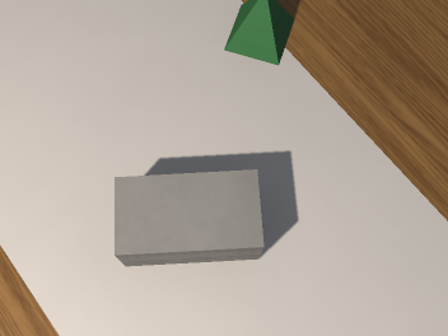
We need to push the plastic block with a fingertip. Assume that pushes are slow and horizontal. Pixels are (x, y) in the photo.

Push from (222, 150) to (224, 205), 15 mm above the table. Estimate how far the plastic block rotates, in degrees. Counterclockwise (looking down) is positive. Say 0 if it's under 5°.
-20
